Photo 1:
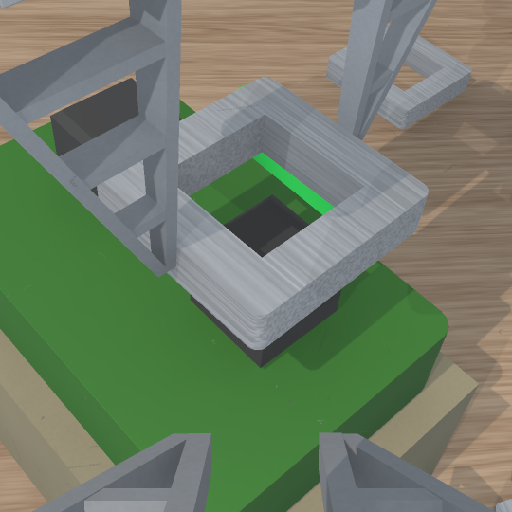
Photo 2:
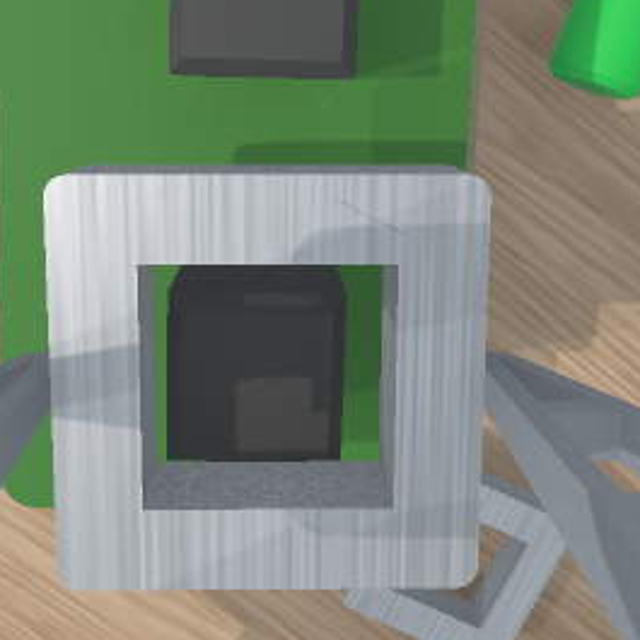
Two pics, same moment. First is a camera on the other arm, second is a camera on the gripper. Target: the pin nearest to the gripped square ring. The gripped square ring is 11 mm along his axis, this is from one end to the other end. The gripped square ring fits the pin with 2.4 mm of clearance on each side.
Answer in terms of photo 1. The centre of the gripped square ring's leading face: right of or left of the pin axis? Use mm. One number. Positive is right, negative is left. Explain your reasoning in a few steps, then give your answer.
Leading end at [260, 217], pin at [270, 245]
Gap along the axis ≈ 2.8 mm
Pushed straight on, it lands at [259, 226]
Its miss has a component of 13.2 px left
Scale that way ≈ 4.81 px/mm
Offset = 13.2 / 4.81 = 2.7 mm
Answer: -2.7
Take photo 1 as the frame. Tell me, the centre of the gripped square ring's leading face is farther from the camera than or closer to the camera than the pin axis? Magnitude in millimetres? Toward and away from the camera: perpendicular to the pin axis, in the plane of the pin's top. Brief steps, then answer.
Photo 1: leading end at [260, 217], pin at [270, 245]
Photo 2: leading end at [268, 354], pin at [255, 385]
Let g be the gap along the axis, d the offset away from photo 1's camera, and s the offset to the right in photo 1
s ≈ -2.7 mm
In photo 1 it looks 5.4 mm out along the axis: 0.65 g + 0.76 d + 0.01 s = 5.4
In photo 2 it looks -3.8 mm out along the axis: 0.39 g - 0.65 d + 0.65 s = -3.8
Solving: g = 2.7 mm, d = 4.8 mm
Answer: Farther, 4.8 mm
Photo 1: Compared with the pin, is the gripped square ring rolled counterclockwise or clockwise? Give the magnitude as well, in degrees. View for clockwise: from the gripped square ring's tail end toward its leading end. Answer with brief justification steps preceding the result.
Across its leading end, its midline runs from [184, 156] to [345, 286]
Matched to the pin, that would run from [186, 155] to [343, 288]
So it's rolled about 1° counterclockwise
Answer: Counterclockwise, 1°
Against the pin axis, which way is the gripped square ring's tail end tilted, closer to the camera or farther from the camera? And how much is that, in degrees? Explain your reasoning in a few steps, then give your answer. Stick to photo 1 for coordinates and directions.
Leading end at [260, 217]
10 mm back along its center line: [263, 183]
If it were straight, that would be at [263, 183]
The difference has a component of 0.3 px farther from the camera
At about 3.58 px/mm, that's 0.3 / 3.58 = 0.1 mm
Its tail end leans asin(0.1 / 10) = 1° that way, so its leading end points closer to the camera
Answer: Farther, 1°
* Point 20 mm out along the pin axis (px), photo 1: [278, 175]
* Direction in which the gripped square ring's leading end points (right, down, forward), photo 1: [-0.08, 0.65, 0.75]
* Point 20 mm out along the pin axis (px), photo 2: [250, 462]
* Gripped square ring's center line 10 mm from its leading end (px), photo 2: [268, 386]
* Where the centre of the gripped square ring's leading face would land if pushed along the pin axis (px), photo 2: [268, 346]
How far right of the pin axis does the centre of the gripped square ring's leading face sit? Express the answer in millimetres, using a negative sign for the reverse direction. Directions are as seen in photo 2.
1.5
